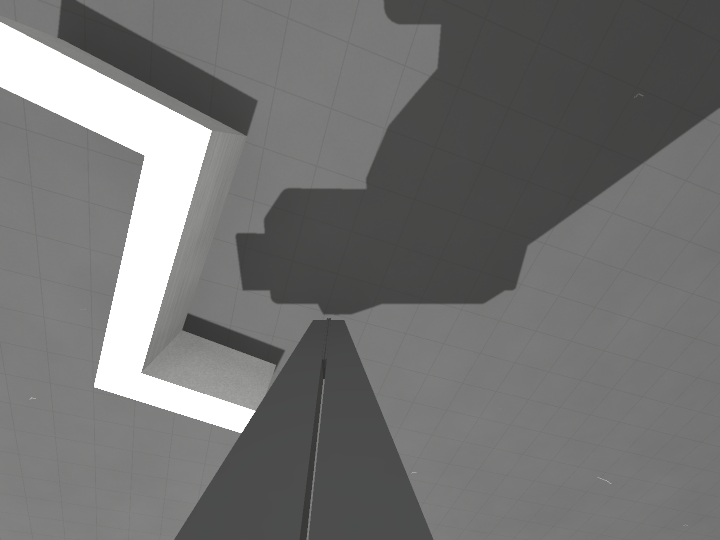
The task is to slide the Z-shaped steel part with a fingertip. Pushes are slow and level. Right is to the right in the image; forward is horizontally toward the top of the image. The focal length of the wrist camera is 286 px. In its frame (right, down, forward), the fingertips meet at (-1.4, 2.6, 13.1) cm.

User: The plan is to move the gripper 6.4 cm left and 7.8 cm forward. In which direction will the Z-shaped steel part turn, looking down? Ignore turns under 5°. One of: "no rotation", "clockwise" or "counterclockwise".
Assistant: counterclockwise

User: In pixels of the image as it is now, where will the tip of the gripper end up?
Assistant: (136, 138)
